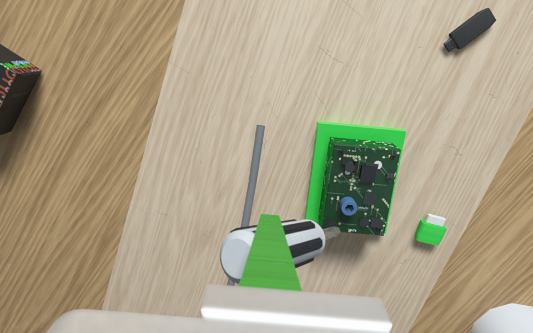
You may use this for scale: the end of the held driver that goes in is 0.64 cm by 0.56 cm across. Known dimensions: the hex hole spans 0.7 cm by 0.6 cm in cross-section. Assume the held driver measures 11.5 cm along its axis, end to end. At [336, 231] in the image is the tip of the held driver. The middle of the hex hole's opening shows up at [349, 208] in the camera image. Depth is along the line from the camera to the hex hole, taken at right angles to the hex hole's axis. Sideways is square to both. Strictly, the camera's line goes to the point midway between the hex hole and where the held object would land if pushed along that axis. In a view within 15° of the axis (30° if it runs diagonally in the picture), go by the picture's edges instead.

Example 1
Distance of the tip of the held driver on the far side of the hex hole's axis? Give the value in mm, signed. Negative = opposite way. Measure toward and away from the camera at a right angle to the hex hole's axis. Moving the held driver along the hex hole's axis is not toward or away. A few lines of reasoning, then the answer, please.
Leading end at [336, 231], hex hole at [349, 208]
Gap along the axis ≈ 38.2 mm
Pushed straight in, it lands at [327, 207]
Its miss has a component of 8.4 px closer to the camera
Scale that way ≈ 1.25 px/mm
Offset = 8.4 / 1.25 = 6.7 mm
=> -6.7

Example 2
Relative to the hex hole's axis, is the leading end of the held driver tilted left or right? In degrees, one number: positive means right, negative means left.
18

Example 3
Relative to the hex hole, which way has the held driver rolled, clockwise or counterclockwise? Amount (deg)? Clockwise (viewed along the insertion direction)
Can't tell exactly from this view: somewhere between 24 degrees clockwise and 5 degrees counterclockwise. A closer look or another angle would help.

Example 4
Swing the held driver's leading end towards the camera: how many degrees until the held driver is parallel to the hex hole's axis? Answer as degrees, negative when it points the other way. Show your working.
Leading end at [336, 231]
50 mm back along its center line: [304, 239]
If it were straight, that would be at [351, 274]
The difference has a component of 39.8 px closer to the camera
At about 1.69 px/mm, that's 39.8 / 1.69 = 23.6 mm
Its tail end leans asin(23.6 / 50) = 28° that way, so its leading end points farther from the camera
=> 28

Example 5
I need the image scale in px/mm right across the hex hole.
1.4

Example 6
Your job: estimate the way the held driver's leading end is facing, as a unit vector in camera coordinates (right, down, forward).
[0.49, 0.05, 0.87]

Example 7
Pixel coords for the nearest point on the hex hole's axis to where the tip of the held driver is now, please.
[360, 231]
